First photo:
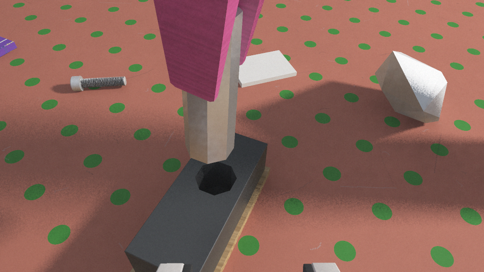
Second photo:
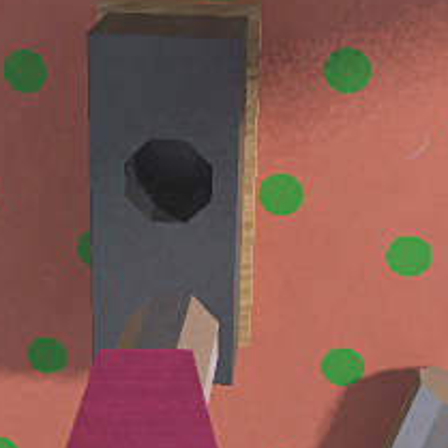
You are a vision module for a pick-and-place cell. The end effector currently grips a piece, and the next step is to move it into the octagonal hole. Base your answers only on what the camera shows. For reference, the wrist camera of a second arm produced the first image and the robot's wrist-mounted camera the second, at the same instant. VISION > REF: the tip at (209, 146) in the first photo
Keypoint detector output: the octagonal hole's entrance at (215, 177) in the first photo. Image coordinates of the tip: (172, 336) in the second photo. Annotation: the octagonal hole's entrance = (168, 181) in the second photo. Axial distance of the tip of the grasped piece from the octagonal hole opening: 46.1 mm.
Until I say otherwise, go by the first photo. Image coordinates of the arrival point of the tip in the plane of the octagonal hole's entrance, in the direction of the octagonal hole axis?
(214, 205)

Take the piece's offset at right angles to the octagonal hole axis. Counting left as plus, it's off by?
2 mm

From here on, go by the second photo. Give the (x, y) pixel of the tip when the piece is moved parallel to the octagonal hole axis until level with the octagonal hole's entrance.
(196, 245)

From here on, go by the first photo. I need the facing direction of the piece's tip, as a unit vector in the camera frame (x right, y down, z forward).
[-0.06, 0.75, 0.66]

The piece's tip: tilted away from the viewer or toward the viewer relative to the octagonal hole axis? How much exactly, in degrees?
5° toward

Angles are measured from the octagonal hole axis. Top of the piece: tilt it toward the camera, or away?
Toward

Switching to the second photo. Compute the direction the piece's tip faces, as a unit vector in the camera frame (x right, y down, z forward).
[0.14, -0.20, 0.97]

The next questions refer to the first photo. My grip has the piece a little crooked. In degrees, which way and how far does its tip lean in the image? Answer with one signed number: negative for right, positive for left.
3°

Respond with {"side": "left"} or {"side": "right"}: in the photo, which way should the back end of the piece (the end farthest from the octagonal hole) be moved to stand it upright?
{"side": "left"}

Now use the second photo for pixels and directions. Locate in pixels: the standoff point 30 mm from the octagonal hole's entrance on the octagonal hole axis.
(149, 230)

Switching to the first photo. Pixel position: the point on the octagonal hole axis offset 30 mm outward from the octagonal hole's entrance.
(213, 140)

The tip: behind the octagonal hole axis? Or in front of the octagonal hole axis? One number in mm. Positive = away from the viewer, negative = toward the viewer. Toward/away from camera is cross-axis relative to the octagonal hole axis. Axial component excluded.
-18

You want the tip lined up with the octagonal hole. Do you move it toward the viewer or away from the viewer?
Away

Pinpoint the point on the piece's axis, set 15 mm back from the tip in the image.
(209, 118)

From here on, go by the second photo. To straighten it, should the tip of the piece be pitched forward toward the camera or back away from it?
The tip should be pitched forward toward the camera.

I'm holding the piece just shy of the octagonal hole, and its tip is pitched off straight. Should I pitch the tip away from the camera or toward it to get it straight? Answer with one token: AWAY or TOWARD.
TOWARD

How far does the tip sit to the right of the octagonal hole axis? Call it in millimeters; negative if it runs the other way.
11
